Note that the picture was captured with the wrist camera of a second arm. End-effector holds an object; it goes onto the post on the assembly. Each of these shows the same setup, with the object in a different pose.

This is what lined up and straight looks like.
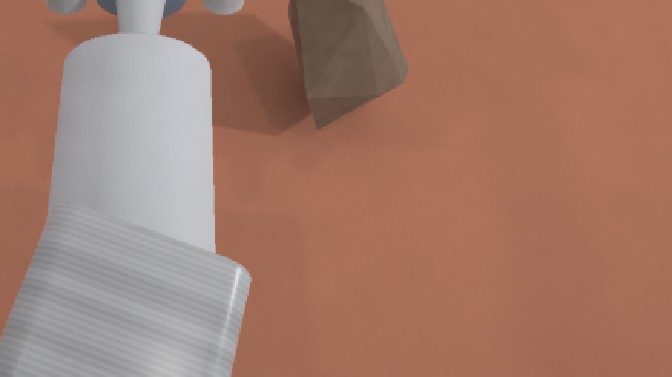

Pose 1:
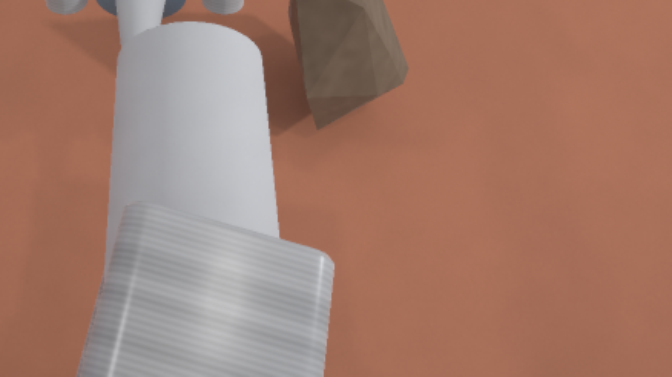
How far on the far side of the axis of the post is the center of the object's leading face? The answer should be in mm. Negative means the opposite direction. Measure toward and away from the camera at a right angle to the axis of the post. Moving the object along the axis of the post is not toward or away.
0.7

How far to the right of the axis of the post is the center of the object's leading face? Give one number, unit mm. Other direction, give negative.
7.3

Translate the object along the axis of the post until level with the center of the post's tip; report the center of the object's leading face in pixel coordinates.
(189, 56)

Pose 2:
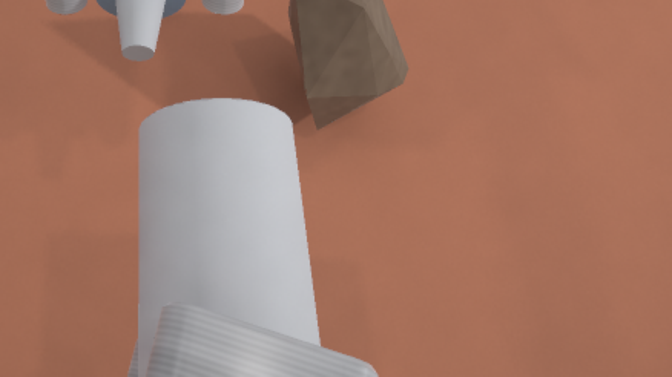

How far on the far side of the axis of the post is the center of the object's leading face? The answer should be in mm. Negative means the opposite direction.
1.6

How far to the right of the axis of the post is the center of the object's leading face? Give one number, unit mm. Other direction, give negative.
10.7

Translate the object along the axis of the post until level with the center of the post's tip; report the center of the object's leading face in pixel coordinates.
(212, 59)

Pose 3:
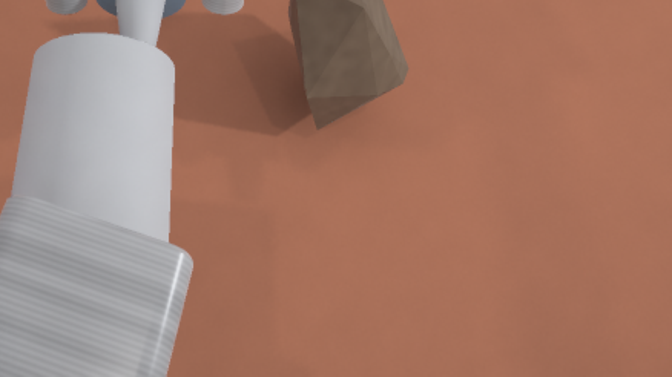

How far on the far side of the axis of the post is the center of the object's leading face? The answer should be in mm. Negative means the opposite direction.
2.7

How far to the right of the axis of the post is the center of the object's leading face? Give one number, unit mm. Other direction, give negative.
-4.7

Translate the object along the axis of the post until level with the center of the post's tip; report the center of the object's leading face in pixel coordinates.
(104, 60)

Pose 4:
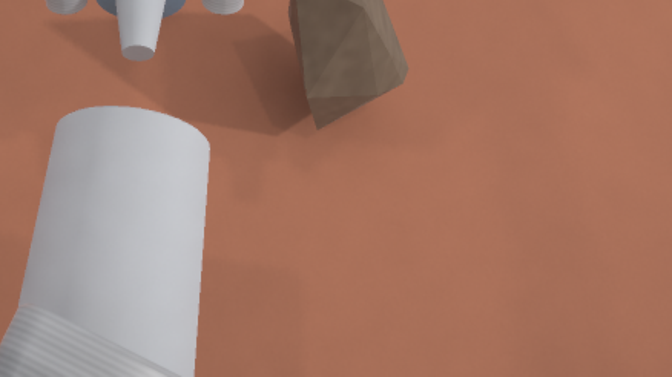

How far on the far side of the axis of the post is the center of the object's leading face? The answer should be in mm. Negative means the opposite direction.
0.5

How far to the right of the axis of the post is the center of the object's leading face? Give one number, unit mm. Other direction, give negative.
-0.2

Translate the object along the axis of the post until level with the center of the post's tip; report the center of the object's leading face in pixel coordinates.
(136, 54)

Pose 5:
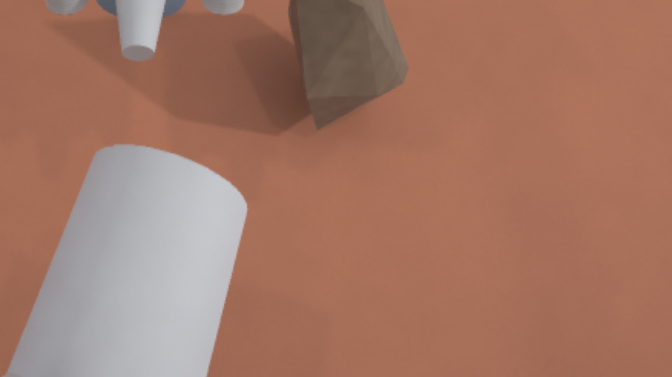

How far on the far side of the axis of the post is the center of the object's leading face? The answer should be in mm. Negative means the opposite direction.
0.6

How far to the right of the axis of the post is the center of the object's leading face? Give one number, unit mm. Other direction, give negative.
4.7

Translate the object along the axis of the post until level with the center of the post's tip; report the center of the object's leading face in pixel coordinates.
(170, 56)

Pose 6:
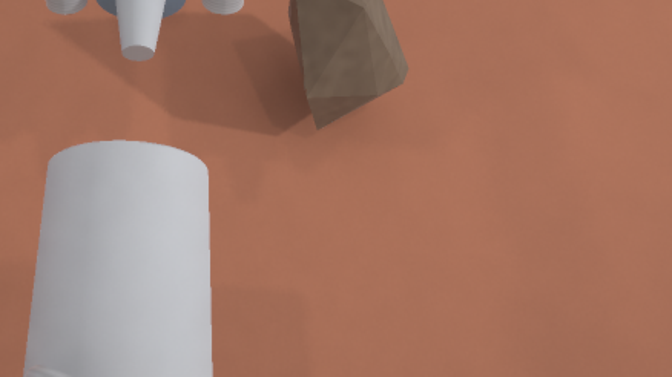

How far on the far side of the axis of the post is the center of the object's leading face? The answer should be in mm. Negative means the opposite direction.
0.1

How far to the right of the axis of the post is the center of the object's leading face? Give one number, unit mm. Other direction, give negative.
-0.6

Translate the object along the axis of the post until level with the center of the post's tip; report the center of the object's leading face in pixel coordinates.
(133, 53)
